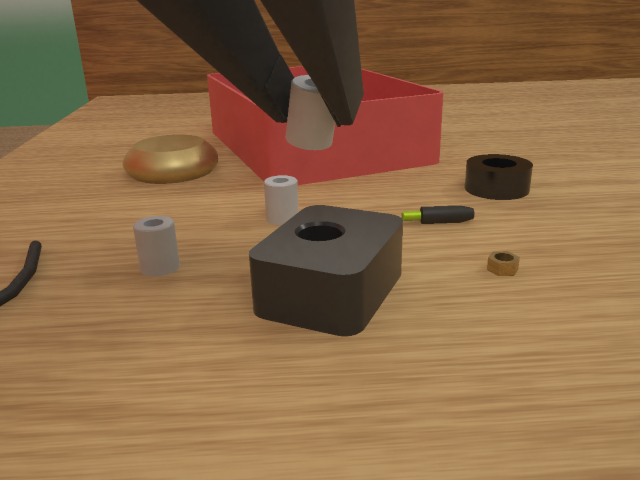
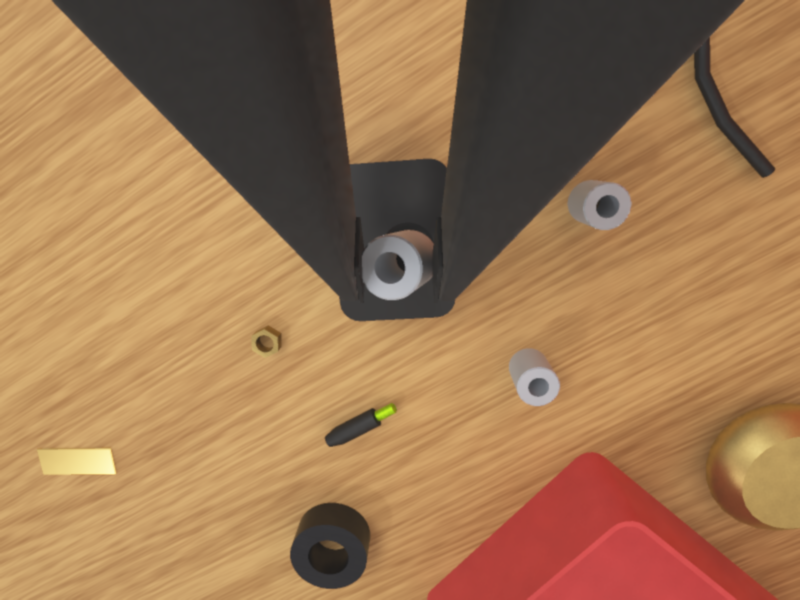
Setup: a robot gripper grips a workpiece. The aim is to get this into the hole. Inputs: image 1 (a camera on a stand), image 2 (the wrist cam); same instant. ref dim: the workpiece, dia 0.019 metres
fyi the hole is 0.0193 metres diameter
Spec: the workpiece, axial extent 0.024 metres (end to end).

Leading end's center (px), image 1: [308, 139]
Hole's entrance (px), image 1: [320, 230]
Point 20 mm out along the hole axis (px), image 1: [318, 187]
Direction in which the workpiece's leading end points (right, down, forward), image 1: [-0.13, 0.83, 0.55]
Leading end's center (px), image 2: [409, 259]
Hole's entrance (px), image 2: [408, 249]
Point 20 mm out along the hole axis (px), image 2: [406, 258]
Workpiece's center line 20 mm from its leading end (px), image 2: [393, 266]
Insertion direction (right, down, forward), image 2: [0.05, -0.27, 0.96]
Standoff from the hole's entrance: 41.2 mm
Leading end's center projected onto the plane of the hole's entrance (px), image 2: [412, 240]
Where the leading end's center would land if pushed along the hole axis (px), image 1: [311, 233]

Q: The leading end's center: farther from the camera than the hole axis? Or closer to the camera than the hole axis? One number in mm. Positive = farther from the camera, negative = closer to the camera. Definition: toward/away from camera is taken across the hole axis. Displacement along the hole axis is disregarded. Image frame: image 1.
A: -2.6

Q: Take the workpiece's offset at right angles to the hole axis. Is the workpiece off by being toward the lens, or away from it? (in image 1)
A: Toward the lens, 2.6 mm.

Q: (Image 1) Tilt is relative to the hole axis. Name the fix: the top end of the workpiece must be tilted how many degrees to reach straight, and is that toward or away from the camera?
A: 9.8 degrees away from the camera

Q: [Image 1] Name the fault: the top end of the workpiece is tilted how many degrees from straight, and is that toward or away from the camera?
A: 9.8 degrees toward the camera

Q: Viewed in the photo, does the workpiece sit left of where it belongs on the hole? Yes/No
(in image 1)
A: Yes
